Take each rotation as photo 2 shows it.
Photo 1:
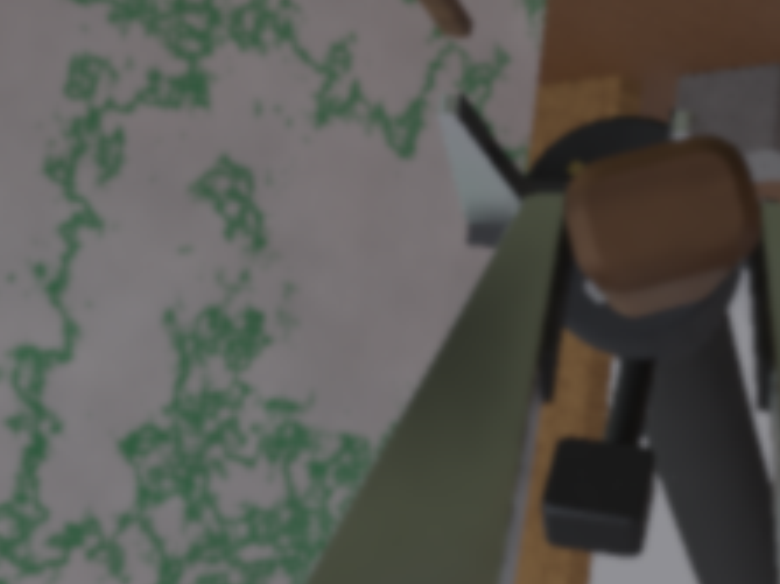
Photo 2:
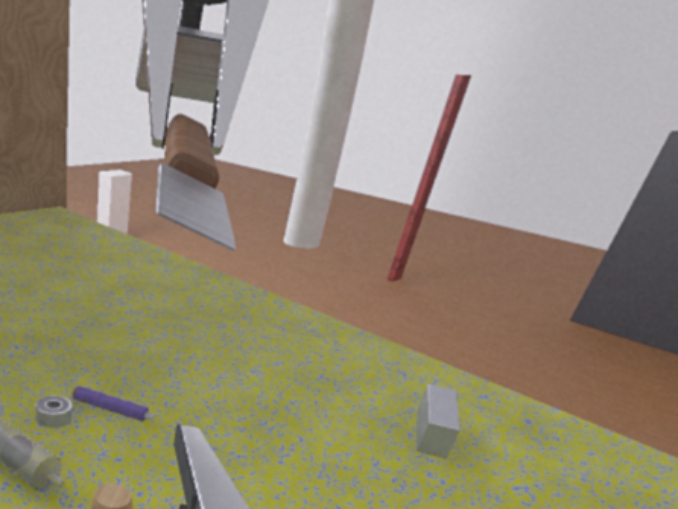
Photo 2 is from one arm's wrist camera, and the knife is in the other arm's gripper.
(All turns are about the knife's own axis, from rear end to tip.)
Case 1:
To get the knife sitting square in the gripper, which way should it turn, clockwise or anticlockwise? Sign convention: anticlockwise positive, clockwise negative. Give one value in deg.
18
